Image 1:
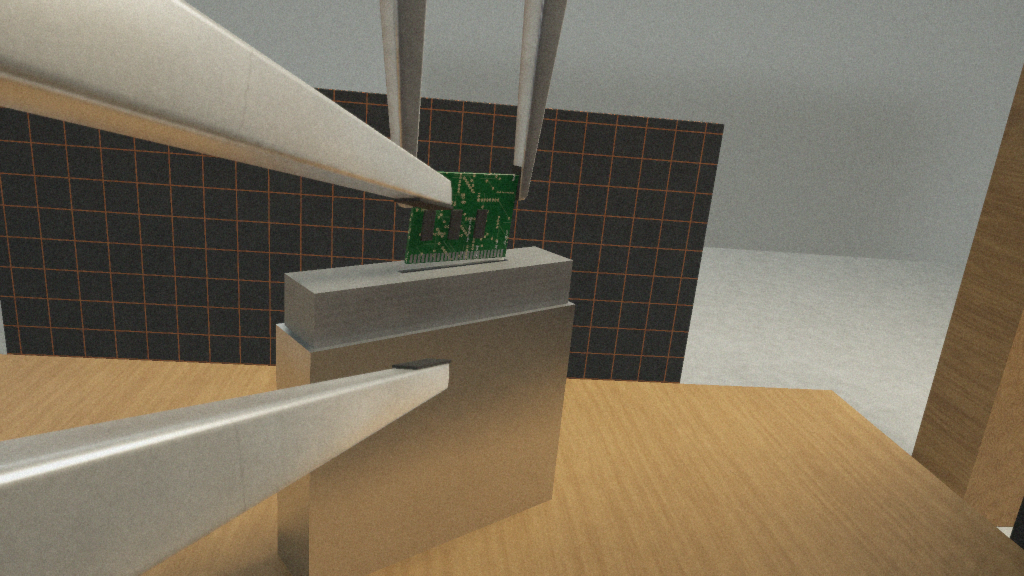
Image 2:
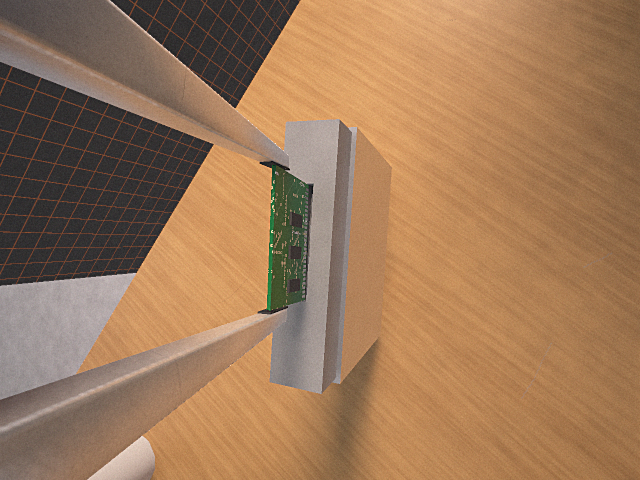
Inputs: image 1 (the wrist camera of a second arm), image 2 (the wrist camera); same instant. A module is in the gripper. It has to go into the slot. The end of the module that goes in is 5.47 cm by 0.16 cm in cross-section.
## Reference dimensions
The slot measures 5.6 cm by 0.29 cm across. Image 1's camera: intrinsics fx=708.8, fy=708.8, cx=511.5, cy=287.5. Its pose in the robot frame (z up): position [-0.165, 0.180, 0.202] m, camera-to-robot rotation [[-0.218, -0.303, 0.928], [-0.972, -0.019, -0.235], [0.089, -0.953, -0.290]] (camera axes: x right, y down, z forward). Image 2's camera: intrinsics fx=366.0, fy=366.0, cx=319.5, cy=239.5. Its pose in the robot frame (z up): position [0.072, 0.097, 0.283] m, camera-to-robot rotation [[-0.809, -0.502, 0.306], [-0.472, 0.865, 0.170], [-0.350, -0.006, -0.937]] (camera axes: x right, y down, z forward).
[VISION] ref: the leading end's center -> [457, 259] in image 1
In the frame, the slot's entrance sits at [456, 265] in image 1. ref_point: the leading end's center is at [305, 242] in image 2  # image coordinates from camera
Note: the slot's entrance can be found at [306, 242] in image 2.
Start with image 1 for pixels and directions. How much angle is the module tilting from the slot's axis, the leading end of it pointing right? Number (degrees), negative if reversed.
-4
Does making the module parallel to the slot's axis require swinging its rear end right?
No
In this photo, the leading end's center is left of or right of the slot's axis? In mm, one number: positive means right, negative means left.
0.5
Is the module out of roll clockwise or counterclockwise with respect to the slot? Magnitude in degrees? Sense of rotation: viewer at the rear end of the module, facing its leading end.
Counterclockwise, 3°
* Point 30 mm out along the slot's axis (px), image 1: [460, 197]
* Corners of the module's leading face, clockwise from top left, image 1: [405, 263], [501, 256], [504, 257], [407, 264]
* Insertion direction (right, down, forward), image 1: [-0.09, 0.95, 0.29]
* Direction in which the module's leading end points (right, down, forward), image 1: [-0.16, 0.94, 0.29]
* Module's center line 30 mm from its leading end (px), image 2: [280, 238]
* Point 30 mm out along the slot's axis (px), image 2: [277, 242]
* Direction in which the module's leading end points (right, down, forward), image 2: [0.30, 0.06, 0.95]
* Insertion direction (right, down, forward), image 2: [0.35, 0.01, 0.94]
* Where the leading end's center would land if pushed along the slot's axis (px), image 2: [307, 242]
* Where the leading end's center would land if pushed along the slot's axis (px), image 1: [457, 265]
